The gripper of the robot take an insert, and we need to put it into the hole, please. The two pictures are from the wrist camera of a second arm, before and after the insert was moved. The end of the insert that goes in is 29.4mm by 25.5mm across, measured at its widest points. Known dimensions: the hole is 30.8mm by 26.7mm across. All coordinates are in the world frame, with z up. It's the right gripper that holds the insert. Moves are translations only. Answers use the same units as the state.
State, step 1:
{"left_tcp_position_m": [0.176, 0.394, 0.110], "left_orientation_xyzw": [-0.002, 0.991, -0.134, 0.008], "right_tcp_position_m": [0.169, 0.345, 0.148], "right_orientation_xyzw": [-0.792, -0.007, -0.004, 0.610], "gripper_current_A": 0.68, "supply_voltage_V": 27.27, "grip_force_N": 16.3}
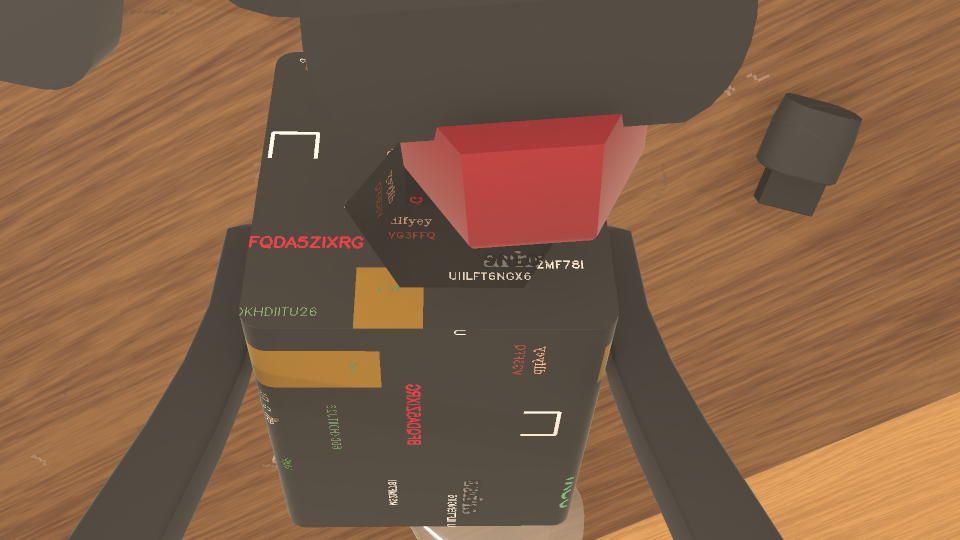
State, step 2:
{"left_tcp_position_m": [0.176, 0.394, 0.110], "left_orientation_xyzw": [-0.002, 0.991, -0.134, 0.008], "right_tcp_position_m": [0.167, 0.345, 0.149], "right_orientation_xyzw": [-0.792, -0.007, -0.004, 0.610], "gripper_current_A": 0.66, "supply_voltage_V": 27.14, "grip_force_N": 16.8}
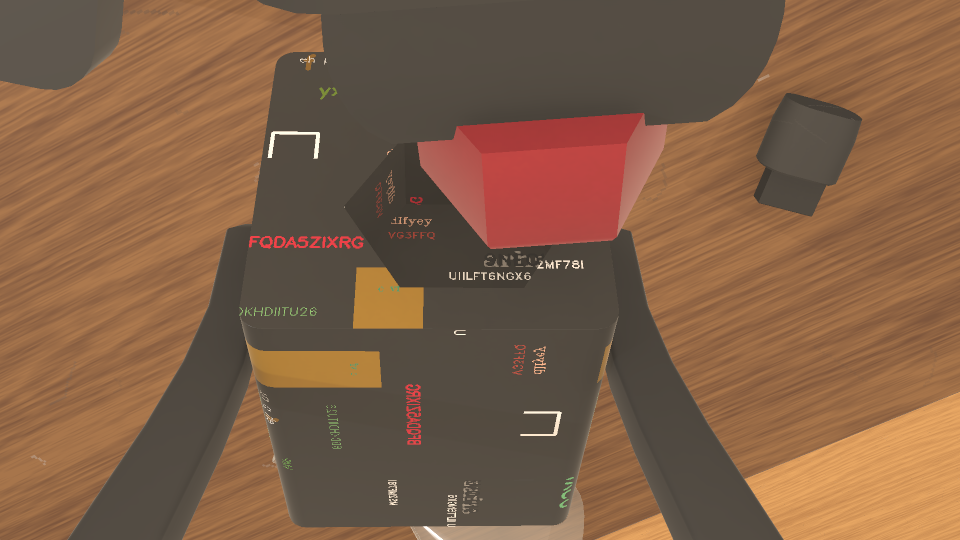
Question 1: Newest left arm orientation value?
[-0.002, 0.991, -0.134, 0.008]
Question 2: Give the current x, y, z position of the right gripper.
[0.167, 0.345, 0.149]
